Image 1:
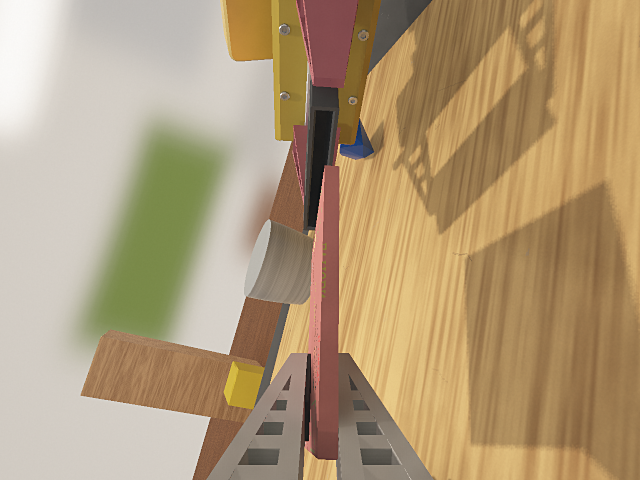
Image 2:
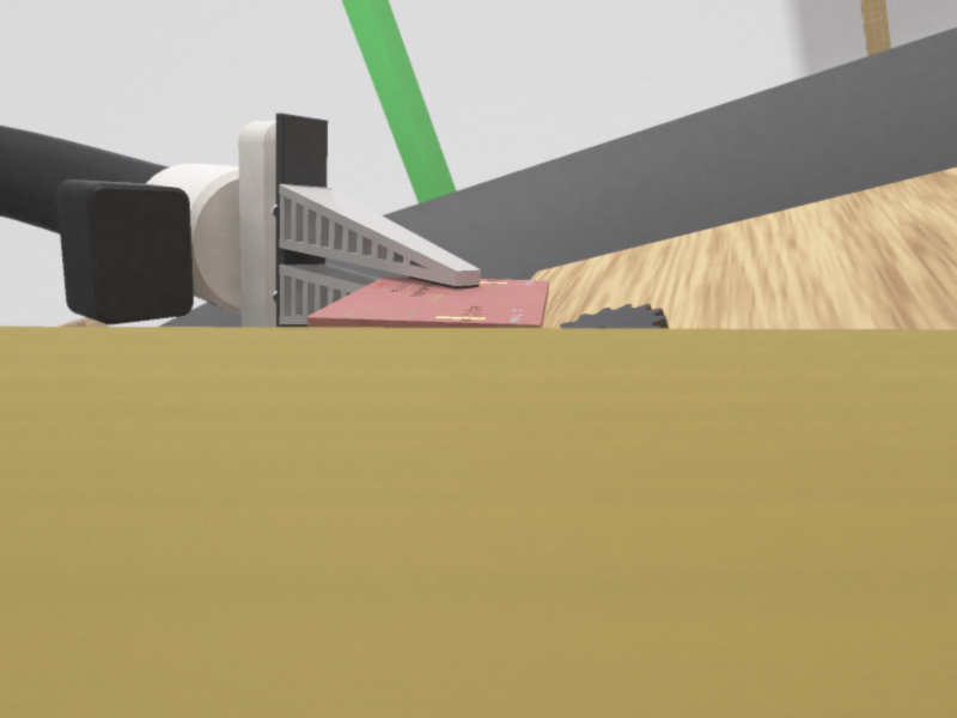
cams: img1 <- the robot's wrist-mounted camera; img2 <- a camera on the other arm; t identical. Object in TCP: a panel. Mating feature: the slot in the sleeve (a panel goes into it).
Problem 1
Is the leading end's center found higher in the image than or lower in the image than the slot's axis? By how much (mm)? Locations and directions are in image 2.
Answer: Lower, 0.9 mm
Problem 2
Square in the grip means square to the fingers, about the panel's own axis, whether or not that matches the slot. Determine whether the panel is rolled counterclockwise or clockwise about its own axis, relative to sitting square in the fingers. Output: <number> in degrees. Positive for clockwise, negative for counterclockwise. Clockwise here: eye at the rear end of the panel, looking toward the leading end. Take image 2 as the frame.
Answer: +4
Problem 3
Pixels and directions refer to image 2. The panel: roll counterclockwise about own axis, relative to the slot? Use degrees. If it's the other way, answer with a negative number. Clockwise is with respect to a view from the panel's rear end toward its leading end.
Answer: 0
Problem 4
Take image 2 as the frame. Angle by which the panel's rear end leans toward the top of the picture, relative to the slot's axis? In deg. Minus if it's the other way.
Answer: +1
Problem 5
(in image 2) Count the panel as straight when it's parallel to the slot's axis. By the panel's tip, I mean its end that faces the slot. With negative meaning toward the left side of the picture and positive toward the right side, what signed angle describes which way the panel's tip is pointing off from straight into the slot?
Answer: -12°
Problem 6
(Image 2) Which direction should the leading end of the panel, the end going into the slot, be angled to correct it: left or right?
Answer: right
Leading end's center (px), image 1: x=323, y=218
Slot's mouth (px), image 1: x=318, y=178
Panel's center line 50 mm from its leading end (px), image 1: x=318, y=385
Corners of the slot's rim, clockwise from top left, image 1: x=316, y=111, x=333, y=112, x=320, y=228, x=307, y=227
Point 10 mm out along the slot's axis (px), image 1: x=318, y=198
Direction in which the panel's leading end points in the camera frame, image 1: [0.03, -0.90, 0.44]
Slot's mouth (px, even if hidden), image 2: x=457, y=352
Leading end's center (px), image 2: x=420, y=328
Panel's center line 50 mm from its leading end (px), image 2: x=457, y=292
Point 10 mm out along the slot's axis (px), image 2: x=455, y=340
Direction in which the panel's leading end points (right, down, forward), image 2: [-0.14, 0.27, -0.95]
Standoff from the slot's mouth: 26.1 mm
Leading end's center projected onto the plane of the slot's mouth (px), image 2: x=418, y=357
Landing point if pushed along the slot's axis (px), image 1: x=322, y=163
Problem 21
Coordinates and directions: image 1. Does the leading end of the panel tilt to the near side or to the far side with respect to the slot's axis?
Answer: Near side
